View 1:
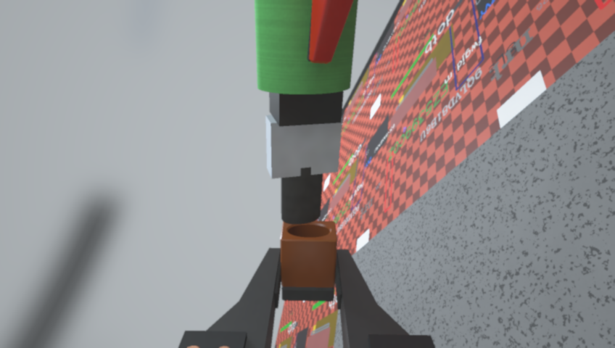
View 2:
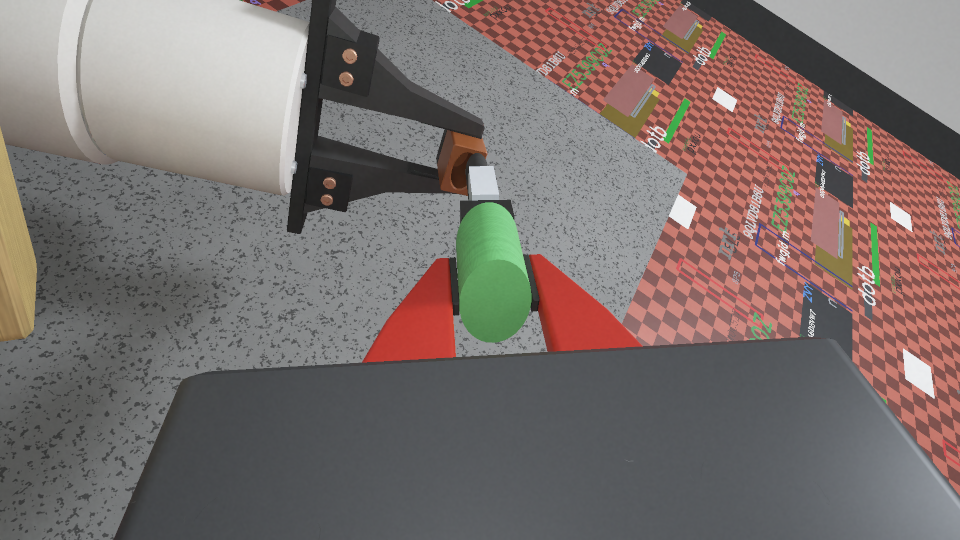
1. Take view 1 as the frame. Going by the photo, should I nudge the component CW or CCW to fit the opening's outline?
Nudge it 17° CW.
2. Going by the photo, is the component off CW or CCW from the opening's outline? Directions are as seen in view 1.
It's off 17° CCW.
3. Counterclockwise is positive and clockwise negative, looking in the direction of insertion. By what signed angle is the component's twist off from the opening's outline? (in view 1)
+17°
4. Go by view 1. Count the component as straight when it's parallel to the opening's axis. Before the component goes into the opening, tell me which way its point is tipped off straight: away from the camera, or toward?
Away
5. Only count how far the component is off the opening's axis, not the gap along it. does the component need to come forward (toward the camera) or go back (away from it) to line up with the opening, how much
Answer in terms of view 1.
forward, 4.2 mm
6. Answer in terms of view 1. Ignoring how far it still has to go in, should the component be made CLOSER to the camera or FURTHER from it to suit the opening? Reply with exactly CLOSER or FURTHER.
CLOSER
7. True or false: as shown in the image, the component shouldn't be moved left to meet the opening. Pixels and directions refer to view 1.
True
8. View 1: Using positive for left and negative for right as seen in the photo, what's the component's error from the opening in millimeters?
+3.0 mm
